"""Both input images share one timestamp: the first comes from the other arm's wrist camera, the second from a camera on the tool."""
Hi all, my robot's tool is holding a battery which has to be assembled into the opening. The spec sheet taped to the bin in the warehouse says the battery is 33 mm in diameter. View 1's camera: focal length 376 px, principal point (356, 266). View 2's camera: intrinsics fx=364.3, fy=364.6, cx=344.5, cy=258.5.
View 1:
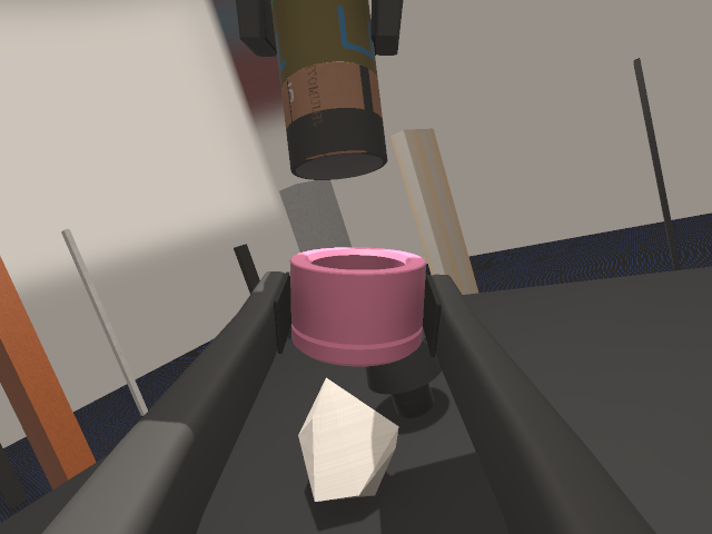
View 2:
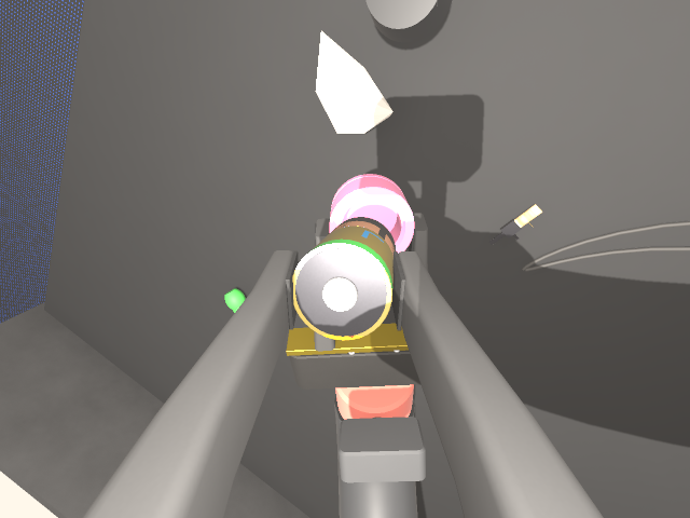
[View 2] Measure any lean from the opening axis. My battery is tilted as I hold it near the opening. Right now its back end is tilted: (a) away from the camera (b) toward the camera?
b

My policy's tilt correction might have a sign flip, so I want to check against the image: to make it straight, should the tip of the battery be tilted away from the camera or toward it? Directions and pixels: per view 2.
The tip should be tilted toward the camera.

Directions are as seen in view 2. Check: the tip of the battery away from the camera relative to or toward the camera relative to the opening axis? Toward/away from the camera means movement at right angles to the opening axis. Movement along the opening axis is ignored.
toward

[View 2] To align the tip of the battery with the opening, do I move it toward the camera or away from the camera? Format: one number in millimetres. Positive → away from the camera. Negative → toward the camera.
2.0
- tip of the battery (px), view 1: (339, 168)
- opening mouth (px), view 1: (358, 258)
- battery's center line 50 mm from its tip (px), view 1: (322, 23)
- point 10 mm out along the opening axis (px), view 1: (358, 230)
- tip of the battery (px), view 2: (361, 251)
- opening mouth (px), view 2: (371, 228)
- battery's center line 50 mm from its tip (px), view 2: (345, 283)
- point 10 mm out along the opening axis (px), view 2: (372, 235)
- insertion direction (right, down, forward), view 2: [0.00, -0.45, 0.89]
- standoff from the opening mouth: 30.9 mm
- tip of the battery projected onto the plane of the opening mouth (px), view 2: (359, 227)
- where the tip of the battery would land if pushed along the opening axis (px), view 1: (339, 257)

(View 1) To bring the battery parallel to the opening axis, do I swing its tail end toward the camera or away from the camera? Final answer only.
toward

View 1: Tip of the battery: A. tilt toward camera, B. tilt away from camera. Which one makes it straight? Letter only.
B
